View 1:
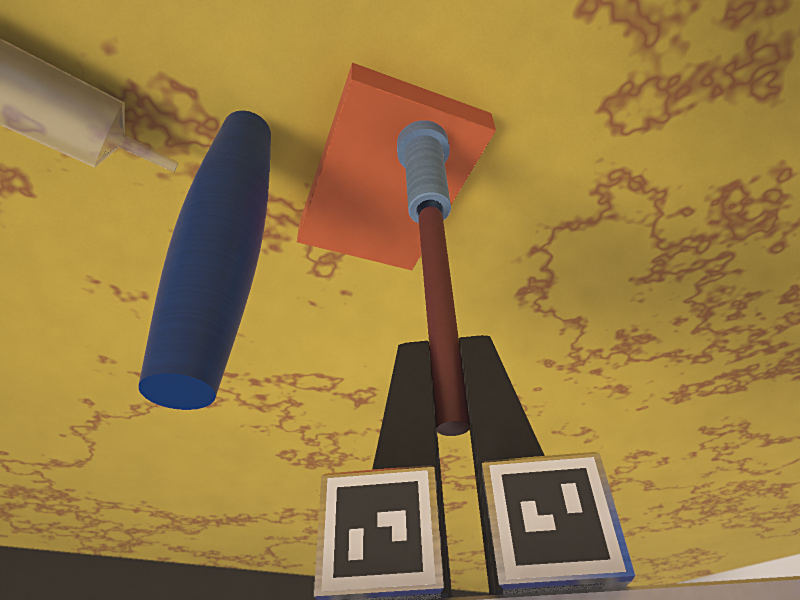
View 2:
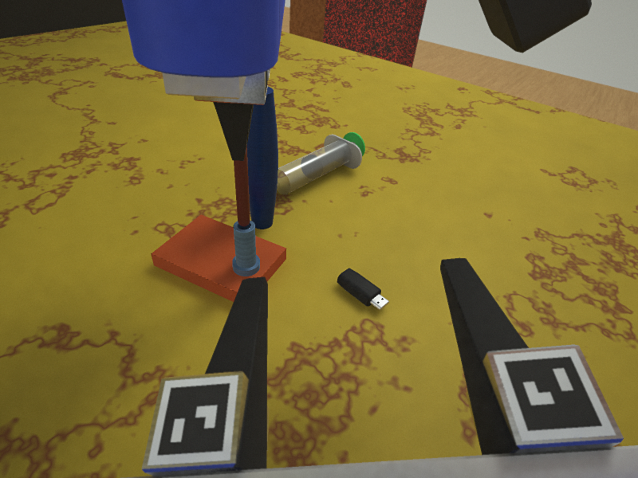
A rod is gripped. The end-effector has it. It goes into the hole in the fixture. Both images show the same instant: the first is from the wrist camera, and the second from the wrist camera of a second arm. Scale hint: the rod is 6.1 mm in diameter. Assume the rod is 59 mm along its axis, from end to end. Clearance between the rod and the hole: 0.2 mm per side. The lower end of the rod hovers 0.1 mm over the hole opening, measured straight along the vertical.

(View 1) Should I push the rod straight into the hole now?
Yes. It's lined up and straight, so push it straight in.
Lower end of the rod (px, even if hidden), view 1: (429, 210)
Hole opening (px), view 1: (429, 210)
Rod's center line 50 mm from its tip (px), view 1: (448, 384)
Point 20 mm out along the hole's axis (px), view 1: (436, 268)
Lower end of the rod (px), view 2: (244, 225)
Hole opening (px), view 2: (244, 225)
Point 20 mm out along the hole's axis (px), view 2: (242, 191)
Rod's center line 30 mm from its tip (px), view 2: (241, 173)
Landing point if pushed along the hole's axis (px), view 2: (244, 225)
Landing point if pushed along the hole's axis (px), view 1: (429, 210)
